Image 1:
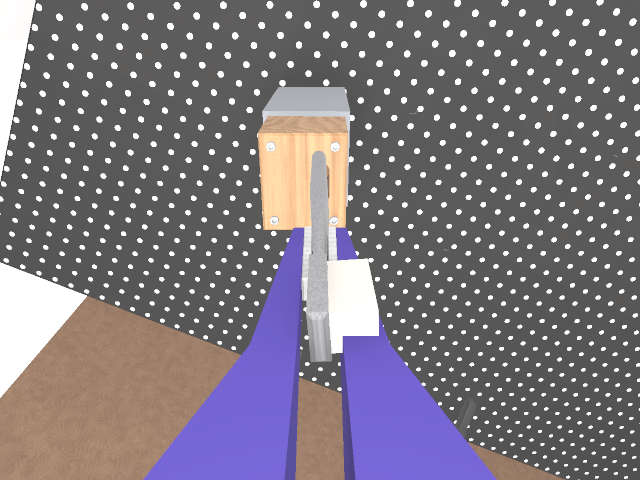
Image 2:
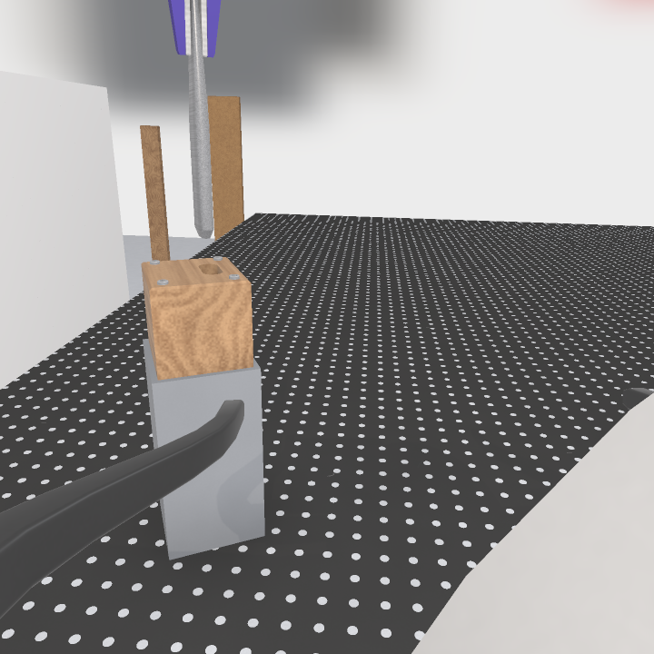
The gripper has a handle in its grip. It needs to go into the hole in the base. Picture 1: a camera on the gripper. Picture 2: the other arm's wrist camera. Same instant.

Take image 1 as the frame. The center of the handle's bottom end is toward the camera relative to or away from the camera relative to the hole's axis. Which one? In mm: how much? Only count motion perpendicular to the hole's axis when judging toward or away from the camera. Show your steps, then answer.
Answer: Image 1: leading end at (319, 168), hole at (320, 183)
Image 2: leading end at (204, 237), hole at (210, 269)
Let g be the gap along the axis, d the offset away from image 1's camera, and s the offset to the right in image 1
s ≈ -0.5 mm
In image 1 it looks -6.2 mm out along the axis: 0.32 g + 0.95 d = -6.2
In image 2 it looks 14.0 mm out along the axis: 0.97 g - 0.24 d + 0.03 s = 14.0
Solving: g = 11.8 mm, d = -10.5 mm
Answer: toward, 10.5 mm
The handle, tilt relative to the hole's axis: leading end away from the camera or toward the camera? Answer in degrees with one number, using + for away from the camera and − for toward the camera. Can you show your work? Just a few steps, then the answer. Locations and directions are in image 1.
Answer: Leading end at (319, 168)
50 mm back along its center line: (319, 210)
If it were straight, that would be at (317, 215)
The difference has a component of 5.0 px toward the camera
At about 2.93 px/mm, that's 5.0 / 2.93 = 1.7 mm
Its tail end leans asin(1.7 / 50) = 2° that way, so its leading end points away from the camera
Answer: 2
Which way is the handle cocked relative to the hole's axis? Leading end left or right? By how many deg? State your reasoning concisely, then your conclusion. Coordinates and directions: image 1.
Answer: Leading end at (319, 168)
50 mm back along its center line: (319, 210)
If it were straight, that would be at (317, 215)
The difference has a component of 2.0 px right
At about 3.17 px/mm, that's 2.0 / 3.17 = 0.6 mm
Its tail end leans asin(0.6 / 50) = 1° that way, so its leading end points left
Answer: left, 1°
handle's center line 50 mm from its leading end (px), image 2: (198, 114)
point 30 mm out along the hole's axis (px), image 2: (206, 197)
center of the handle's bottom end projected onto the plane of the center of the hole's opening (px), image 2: (206, 263)
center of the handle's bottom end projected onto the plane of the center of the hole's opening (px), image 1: (320, 160)
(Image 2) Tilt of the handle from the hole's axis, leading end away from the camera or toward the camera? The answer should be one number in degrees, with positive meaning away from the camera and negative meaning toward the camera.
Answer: -2
